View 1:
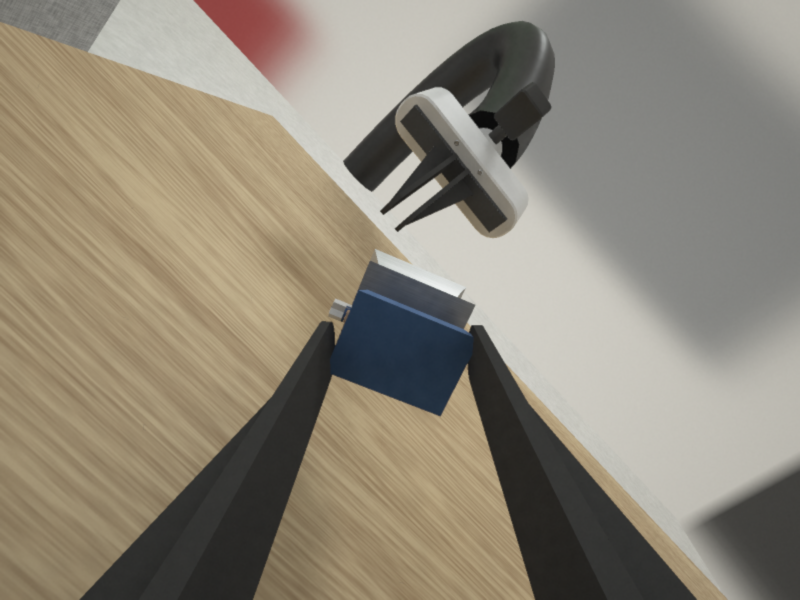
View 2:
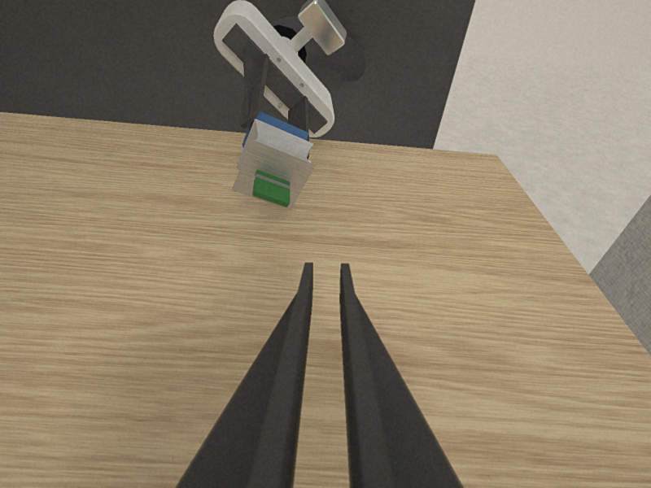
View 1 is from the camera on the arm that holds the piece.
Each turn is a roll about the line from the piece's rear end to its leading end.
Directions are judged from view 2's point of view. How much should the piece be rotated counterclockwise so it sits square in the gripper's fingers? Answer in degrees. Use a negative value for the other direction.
-22
